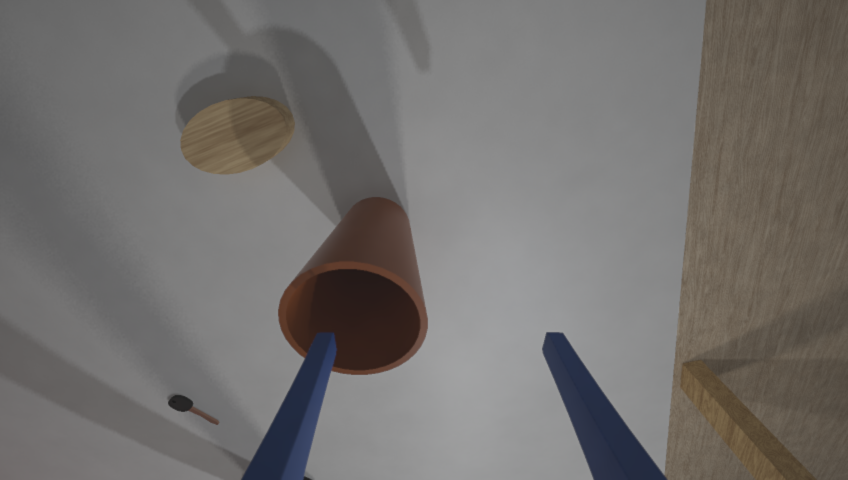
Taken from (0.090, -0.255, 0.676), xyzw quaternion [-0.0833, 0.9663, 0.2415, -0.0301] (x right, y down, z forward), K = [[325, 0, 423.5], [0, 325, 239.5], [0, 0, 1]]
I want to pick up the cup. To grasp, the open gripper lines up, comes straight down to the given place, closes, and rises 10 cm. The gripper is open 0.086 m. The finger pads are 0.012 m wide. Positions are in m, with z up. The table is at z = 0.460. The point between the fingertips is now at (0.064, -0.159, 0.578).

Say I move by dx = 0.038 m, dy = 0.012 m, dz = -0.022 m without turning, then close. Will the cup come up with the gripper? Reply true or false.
true

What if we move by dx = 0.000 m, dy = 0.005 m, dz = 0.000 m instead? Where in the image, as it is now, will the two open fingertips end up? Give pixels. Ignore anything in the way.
(334, 349) and (540, 348)

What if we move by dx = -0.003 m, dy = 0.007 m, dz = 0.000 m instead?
(340, 353) and (544, 352)

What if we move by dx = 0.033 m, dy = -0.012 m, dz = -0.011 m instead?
(260, 290) and (469, 291)

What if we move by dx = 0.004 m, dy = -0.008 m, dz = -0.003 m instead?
(328, 320) and (540, 320)
